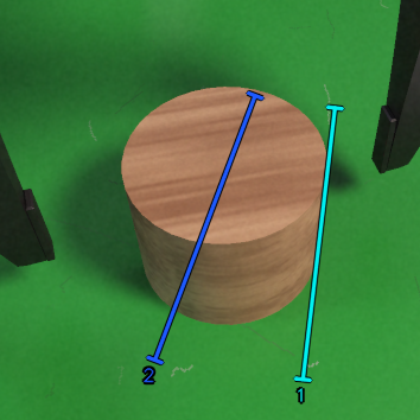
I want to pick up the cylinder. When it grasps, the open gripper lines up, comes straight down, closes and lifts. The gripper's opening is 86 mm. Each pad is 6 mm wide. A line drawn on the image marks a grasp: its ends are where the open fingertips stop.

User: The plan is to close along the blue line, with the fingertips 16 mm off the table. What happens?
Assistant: It's held firmly, and lifts cleanly.
